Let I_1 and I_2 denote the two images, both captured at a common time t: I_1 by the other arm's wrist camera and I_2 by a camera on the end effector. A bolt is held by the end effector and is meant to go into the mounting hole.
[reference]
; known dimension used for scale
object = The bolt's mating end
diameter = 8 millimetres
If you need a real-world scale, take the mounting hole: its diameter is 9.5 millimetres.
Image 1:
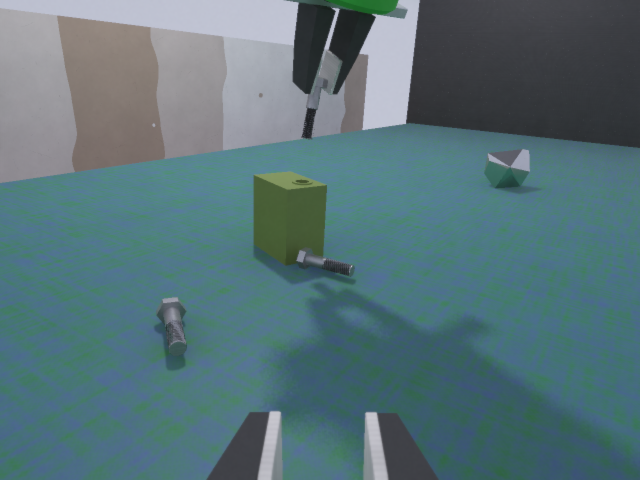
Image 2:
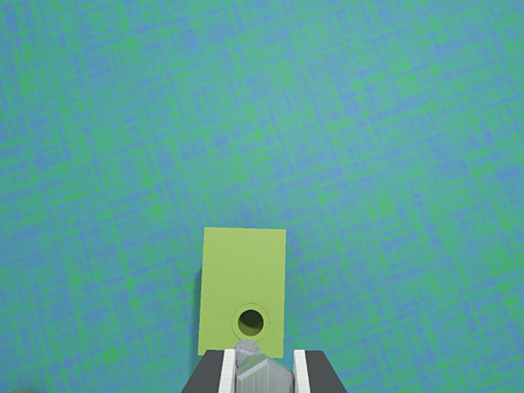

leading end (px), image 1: [306, 138]
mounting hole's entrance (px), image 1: [302, 181]
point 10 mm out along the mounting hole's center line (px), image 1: [302, 166]
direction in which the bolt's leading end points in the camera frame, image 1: [-0.18, 0.95, 0.26]
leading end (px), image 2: [245, 352]
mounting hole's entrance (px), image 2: [250, 322]
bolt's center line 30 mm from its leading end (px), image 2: [261, 384]
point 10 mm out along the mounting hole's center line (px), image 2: [249, 327]
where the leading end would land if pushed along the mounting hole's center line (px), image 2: [249, 334]
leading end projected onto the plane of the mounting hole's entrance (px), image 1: [305, 182]
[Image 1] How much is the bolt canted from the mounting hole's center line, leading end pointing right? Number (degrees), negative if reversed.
-8
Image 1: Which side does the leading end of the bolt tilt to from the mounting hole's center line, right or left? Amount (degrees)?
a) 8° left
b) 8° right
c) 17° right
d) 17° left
a
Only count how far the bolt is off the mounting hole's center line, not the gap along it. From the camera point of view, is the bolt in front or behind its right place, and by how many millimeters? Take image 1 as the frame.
In front, 3.6 mm
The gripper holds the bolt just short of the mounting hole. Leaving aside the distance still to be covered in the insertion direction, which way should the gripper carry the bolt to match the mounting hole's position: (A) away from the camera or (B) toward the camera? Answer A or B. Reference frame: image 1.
A
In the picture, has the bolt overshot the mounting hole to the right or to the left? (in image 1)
It has overshot to the right.
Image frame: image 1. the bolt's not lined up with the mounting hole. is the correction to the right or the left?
to the left
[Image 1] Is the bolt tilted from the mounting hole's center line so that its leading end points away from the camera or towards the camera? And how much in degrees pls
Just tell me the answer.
towards, 5°
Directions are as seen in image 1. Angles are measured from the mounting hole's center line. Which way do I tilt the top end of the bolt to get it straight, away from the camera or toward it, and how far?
Toward the camera, 5 degrees
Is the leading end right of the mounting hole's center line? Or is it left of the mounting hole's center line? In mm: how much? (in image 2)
left, 0.5 mm
